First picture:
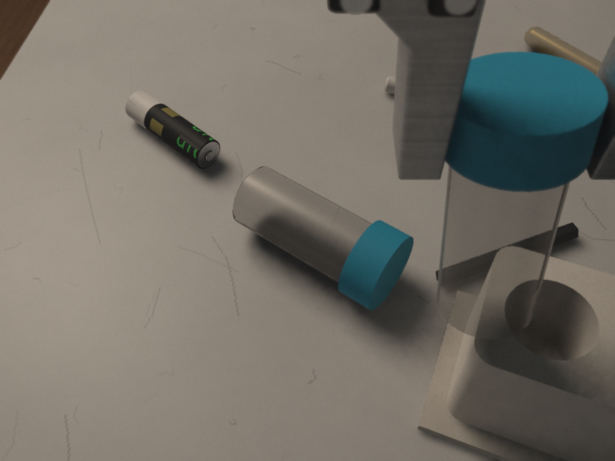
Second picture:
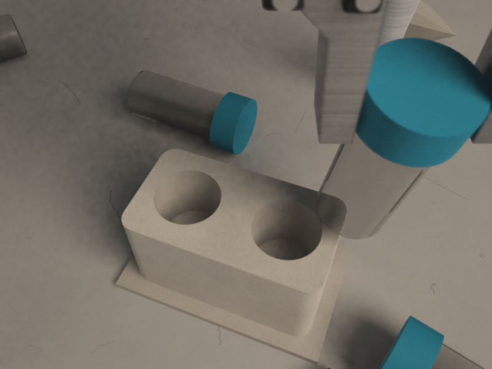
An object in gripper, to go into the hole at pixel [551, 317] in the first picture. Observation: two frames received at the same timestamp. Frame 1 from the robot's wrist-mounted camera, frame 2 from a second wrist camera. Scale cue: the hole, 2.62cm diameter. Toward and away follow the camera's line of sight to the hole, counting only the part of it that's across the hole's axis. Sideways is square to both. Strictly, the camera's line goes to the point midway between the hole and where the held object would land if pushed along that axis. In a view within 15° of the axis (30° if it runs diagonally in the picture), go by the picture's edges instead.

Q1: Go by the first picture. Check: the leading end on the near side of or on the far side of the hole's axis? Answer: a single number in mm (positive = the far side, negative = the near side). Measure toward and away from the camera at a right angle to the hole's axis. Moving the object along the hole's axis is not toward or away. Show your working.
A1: The first picture: leading end at (484, 302), hole at (551, 317)
The second picture: leading end at (350, 207), hole at (286, 228)
Let g be the gap along the axis, d the offset away from the first picture's camera, and s the offset to the right in the first picture
s ≈ -17.1 mm
In the first picture it looks -5.7 mm out along the axis: 0.59 g + 0.81 d + 0.06 s = -5.7
In the second picture it looks 10.5 mm out along the axis: 0.54 g - 0.76 d + 0.37 s = 10.5
Solving: g = 11.4 mm, d = -14.1 mm
Final answer: -14.1
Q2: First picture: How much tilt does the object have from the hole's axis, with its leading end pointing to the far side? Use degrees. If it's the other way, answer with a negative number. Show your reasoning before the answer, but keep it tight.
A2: Leading end at (484, 302)
50 mm back along its center line: (511, 152)
If it were straight, that would be at (541, 174)
The difference has a component of 11.7 px to the far side
At about 3.44 px/mm, that's 11.7 / 3.44 = 3.4 mm
Its top leans asin(3.4 / 50) = 4° that way, so its leading end points to the near side
Final answer: -4
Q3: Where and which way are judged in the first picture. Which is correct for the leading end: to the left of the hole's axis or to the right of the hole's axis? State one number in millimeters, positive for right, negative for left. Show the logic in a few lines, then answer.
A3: Leading end at (484, 302), hole at (551, 317)
Gap along the axis ≈ 11.3 mm
Pushed straight in, it lands at (475, 323)
Its miss has a component of 64.3 px left
Scale that way ≈ 3.76 px/mm
Offset = 64.3 / 3.76 = 17.1 mm
Final answer: -17.1
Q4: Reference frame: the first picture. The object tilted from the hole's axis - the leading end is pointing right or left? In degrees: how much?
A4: right, 9 degrees
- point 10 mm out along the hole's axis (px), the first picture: (563, 299)
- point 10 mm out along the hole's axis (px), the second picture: (288, 213)
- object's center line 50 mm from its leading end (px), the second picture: (403, 122)
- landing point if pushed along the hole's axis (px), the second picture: (345, 224)
